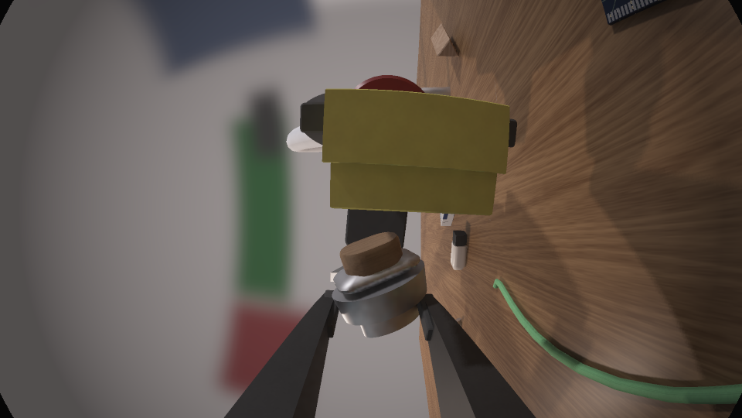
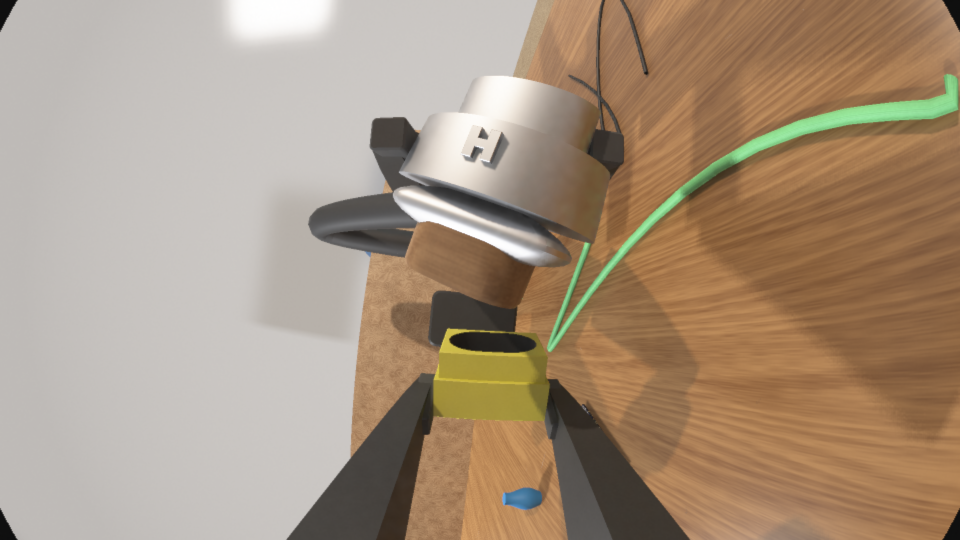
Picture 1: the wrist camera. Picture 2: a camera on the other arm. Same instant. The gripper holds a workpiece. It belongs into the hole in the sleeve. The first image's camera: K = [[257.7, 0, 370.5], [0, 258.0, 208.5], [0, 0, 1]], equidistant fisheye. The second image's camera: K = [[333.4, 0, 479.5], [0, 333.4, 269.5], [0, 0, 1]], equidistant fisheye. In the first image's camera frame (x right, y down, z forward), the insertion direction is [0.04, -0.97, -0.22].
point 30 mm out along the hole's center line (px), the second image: (498, 259)
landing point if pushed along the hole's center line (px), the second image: (455, 397)
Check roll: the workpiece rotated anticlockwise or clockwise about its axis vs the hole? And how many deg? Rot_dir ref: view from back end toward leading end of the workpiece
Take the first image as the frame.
21° clockwise
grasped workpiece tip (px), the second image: (459, 283)
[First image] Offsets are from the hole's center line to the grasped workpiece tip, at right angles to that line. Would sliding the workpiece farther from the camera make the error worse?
Yes
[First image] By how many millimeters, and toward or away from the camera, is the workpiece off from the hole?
42.4 mm away from the camera.
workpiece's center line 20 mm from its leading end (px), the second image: (492, 198)
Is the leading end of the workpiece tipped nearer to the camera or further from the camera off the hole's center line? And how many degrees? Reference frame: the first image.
0°
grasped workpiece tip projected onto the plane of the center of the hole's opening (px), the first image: (371, 180)
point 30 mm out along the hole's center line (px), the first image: (398, 300)
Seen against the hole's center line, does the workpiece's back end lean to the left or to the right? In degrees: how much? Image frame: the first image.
18° right
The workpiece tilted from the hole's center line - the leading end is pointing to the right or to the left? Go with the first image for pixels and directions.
left
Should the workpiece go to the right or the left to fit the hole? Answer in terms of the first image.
It should go to the right.
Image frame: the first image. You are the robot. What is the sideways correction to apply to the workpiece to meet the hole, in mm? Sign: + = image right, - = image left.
+12.1 mm
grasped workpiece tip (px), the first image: (368, 243)
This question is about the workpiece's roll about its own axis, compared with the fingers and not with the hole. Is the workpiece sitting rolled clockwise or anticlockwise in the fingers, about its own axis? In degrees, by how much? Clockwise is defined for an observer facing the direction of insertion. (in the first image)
20° clockwise
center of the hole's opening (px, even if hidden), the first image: (407, 200)
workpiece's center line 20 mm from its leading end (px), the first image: (379, 281)
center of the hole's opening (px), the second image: (492, 341)
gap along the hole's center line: 28.1 mm
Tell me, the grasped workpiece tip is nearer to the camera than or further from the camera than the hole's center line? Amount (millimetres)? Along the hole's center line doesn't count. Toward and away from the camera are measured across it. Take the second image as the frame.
43.0 mm nearer
